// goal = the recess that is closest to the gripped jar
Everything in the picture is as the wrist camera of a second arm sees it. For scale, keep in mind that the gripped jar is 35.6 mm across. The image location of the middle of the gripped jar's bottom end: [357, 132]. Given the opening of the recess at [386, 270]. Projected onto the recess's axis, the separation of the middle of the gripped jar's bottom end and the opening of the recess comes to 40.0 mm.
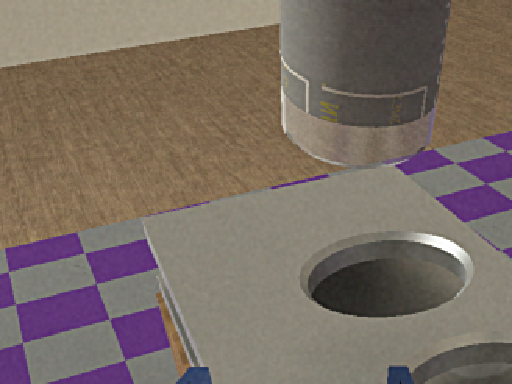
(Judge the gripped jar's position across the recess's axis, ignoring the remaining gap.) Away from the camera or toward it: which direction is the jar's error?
Toward the camera.
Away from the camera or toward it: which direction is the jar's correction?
Away from the camera.
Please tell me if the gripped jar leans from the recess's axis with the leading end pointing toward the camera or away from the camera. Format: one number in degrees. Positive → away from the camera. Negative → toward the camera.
10
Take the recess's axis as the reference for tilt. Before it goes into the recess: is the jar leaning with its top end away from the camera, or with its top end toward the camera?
toward
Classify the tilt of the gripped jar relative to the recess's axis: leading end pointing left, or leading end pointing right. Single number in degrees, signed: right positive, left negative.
-8
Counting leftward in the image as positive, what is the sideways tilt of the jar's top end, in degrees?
-8°
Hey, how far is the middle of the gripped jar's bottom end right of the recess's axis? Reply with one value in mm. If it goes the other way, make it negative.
-4.6
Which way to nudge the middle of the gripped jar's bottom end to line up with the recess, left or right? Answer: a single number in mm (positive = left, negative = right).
-4.6
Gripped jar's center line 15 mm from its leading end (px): [361, 71]
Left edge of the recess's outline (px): [306, 276]
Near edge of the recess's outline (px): [390, 312]
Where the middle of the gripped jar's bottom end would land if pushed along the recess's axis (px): [370, 278]
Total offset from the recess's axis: 6.1 mm
